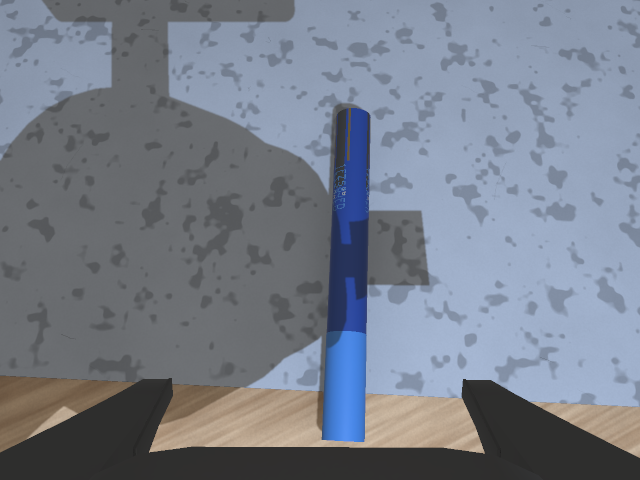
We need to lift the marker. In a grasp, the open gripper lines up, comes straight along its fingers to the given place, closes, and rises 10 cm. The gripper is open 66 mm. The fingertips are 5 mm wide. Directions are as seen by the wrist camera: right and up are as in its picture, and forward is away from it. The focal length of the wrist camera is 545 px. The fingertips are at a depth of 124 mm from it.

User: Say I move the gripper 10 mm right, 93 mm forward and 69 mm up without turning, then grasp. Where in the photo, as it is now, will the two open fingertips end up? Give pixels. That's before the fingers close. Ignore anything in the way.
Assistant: (261, 151) and (427, 152)

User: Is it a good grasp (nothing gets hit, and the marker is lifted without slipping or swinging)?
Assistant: No

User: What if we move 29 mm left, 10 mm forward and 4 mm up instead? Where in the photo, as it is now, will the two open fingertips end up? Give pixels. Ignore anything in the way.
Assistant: (66, 361) and (333, 362)

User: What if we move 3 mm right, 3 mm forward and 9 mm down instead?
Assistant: (189, 422) and (472, 423)

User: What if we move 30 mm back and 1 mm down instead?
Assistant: (125, 437) and (507, 438)

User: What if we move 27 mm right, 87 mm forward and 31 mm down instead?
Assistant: (302, 407) and (473, 408)

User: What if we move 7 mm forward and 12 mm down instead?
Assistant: (180, 429) and (454, 430)

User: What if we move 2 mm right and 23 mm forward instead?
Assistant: (204, 363) and (449, 364)
